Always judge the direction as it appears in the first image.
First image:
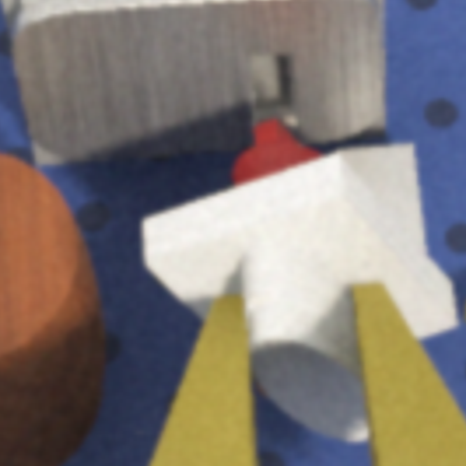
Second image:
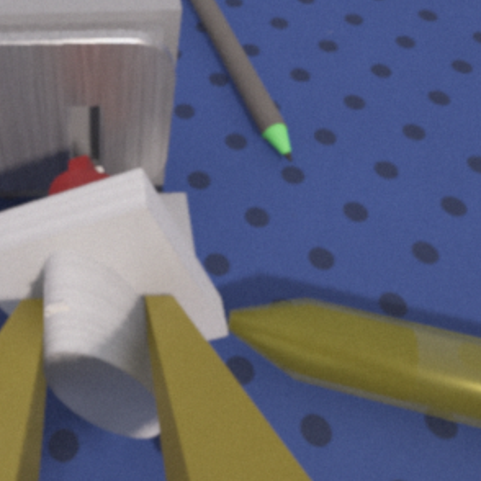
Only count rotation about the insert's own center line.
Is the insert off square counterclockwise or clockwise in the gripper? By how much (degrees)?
counterclockwise, 23°
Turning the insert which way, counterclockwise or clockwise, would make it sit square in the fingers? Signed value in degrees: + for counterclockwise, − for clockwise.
-23
